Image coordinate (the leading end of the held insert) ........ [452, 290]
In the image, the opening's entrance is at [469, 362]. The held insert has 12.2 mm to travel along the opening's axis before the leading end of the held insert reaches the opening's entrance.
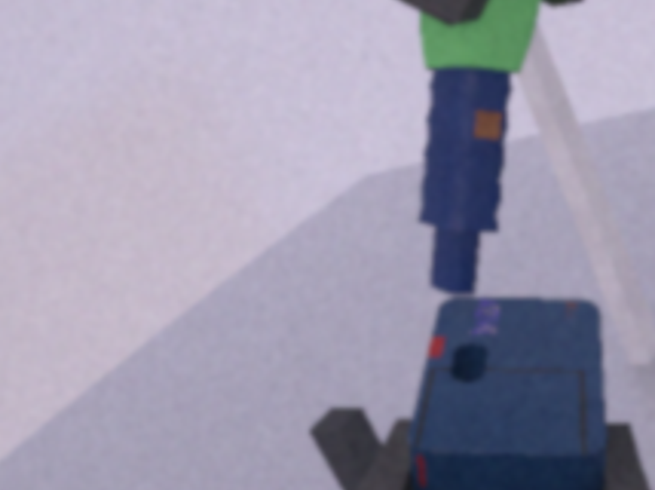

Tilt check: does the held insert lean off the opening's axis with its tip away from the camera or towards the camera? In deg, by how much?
Towards, 21 deg
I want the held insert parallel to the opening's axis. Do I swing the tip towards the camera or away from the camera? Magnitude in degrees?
Away, 21 deg
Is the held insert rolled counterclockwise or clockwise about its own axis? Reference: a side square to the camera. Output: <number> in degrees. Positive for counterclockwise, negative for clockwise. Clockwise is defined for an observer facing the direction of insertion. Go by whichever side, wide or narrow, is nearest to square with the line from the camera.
26
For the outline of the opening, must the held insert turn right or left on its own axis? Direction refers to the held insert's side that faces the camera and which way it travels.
Left
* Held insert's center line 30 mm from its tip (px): [469, 90]
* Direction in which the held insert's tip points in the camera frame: [-0.09, 0.98, 0.16]
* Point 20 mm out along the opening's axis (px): [465, 247]
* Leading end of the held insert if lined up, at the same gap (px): [466, 293]
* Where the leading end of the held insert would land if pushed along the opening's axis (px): [455, 358]
